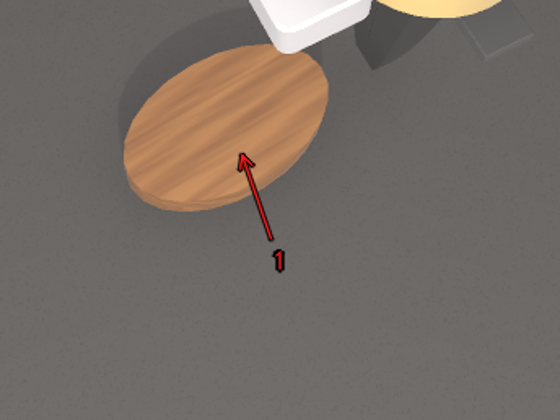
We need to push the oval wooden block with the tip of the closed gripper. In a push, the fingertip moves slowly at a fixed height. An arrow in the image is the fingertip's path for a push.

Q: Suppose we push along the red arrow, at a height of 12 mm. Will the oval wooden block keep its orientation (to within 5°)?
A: Yes.
